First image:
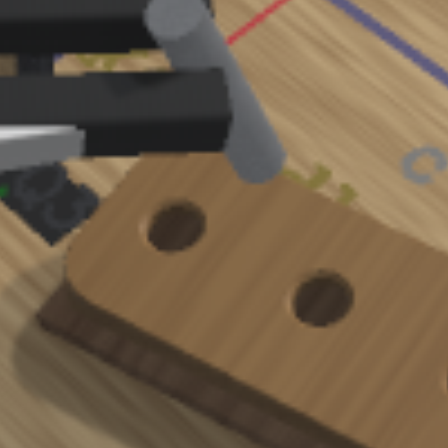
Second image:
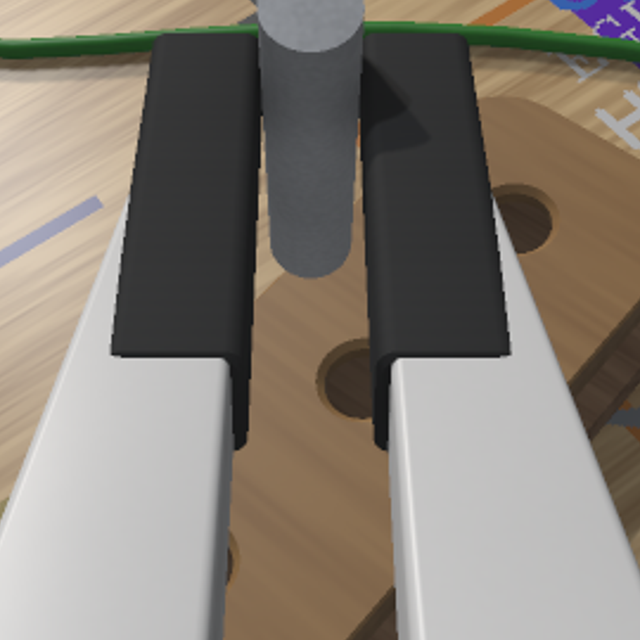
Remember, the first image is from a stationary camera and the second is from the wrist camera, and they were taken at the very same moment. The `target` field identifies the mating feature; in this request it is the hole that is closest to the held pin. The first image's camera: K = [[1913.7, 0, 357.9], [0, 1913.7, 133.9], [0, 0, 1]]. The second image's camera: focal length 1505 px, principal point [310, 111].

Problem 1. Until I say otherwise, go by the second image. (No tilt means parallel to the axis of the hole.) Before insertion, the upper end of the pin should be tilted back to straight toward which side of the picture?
Left

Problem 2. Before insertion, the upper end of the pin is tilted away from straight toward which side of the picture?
Right

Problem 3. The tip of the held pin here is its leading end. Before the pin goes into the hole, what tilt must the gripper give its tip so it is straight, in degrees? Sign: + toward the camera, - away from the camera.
+11.3°

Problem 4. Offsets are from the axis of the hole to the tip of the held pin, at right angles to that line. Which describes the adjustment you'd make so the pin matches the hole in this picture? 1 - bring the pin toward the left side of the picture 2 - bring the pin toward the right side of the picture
2

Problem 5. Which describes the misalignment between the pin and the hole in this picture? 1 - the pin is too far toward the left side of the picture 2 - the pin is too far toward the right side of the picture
1

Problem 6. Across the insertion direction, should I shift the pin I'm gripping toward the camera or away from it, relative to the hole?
I should shift it away from the camera.
